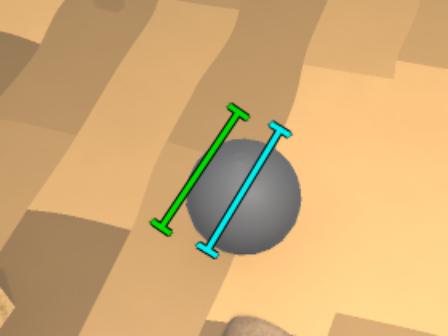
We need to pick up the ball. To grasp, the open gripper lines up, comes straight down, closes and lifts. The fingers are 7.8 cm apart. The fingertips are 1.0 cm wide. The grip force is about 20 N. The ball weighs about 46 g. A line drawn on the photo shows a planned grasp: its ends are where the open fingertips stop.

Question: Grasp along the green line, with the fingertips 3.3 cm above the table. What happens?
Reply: It slips out as the fingers close.
